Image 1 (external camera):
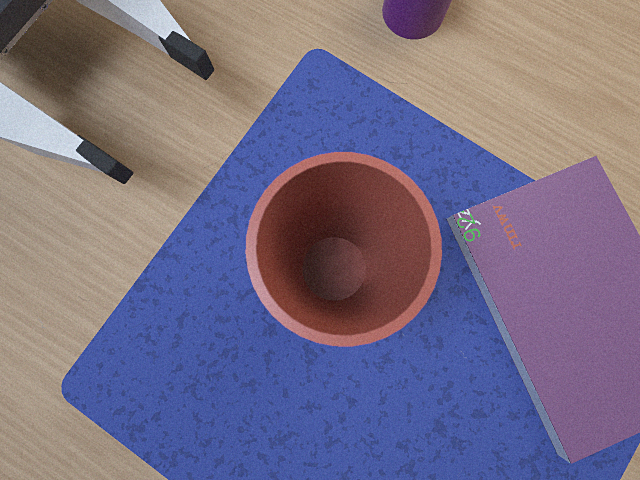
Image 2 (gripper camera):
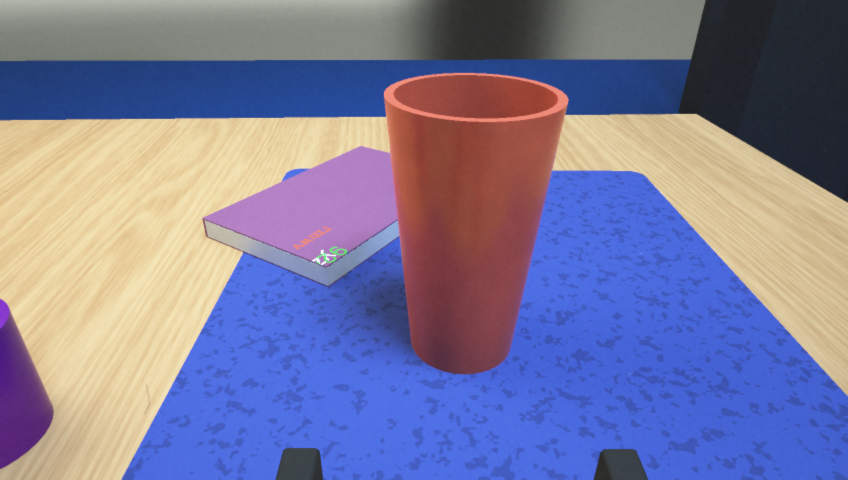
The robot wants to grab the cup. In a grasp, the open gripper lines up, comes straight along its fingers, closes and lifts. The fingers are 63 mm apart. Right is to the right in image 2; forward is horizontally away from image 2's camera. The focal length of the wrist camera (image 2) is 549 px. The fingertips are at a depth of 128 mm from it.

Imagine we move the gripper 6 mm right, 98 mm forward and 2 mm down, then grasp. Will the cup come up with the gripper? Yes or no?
No
